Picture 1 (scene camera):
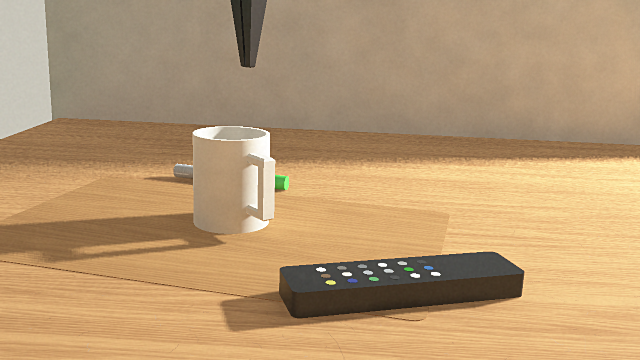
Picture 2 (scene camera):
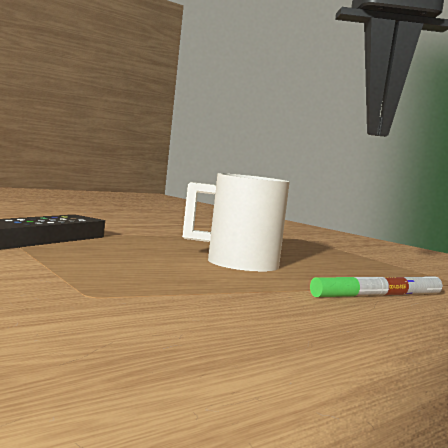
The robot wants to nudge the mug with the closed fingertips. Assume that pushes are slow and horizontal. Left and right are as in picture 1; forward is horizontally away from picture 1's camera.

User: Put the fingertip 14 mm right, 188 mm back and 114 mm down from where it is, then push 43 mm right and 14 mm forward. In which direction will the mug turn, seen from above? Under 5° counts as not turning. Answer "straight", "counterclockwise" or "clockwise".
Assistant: counterclockwise
